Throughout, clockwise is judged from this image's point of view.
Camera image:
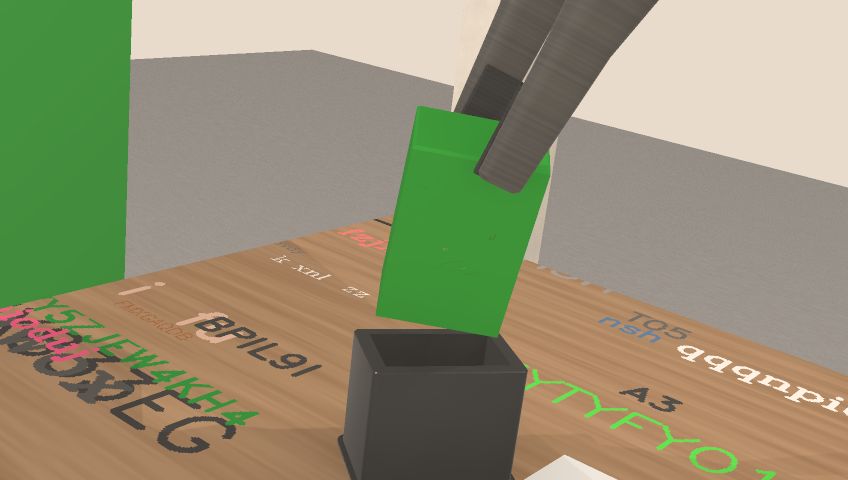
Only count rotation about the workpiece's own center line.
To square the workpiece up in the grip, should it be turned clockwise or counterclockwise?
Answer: counterclockwise
